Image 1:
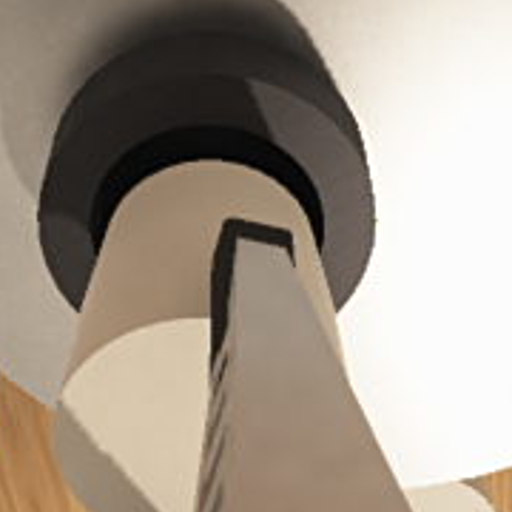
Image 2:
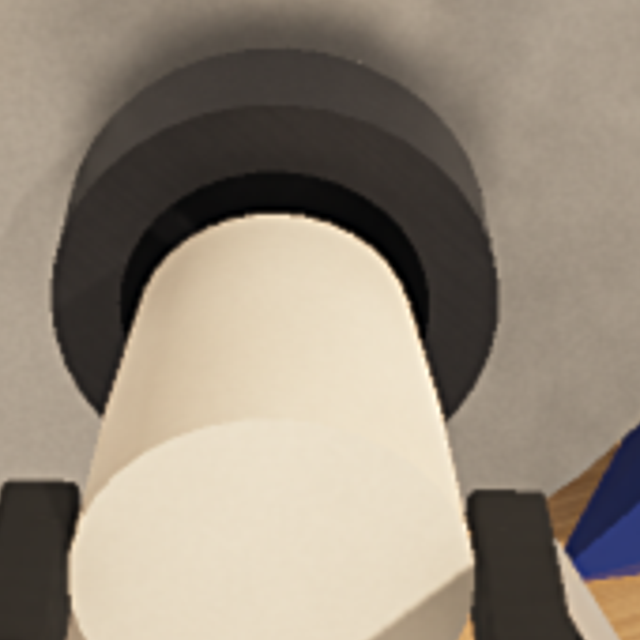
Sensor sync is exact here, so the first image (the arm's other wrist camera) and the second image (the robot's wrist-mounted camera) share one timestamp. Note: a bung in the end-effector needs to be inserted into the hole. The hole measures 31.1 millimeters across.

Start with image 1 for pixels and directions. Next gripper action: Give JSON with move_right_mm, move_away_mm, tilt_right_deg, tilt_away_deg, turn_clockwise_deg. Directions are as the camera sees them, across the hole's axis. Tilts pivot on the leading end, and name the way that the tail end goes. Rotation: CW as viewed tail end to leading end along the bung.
{"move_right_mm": -0.4, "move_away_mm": -0.1, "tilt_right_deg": 0, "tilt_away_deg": 0, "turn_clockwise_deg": 0}
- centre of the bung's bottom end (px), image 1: (209, 252)
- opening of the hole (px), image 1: (207, 230)
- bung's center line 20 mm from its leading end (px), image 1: (207, 344)
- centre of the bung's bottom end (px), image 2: (274, 336)
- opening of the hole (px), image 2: (274, 310)
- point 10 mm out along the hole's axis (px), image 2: (273, 365)
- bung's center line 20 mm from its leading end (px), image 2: (272, 457)
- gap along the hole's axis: 5 mm
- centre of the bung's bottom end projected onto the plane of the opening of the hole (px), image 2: (274, 307)
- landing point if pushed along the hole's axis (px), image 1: (210, 231)
